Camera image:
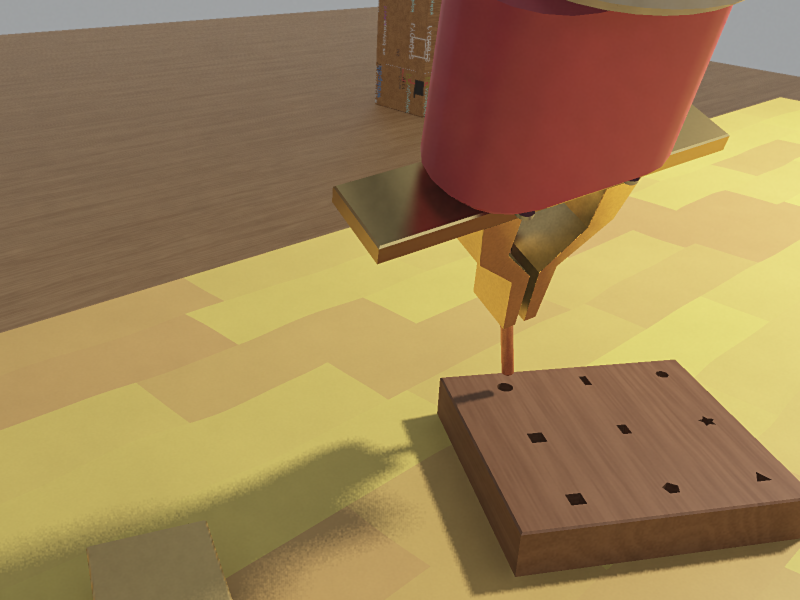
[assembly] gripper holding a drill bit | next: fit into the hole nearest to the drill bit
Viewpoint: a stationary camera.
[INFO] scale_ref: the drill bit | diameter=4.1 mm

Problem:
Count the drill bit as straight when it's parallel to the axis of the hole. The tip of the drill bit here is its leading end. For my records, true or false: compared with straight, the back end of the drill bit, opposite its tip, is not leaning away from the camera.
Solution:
True

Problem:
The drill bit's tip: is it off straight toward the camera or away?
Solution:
Away, by 5°.

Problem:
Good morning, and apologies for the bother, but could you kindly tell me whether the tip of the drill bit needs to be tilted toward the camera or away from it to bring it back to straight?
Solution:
Toward

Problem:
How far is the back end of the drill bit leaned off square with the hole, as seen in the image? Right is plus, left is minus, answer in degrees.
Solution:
-7°

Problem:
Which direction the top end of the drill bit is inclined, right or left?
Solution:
It is inclined to the left.

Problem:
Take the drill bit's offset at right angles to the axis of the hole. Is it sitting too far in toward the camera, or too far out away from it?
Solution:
Too far in toward the camera

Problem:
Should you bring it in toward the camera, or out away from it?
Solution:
Out away from it
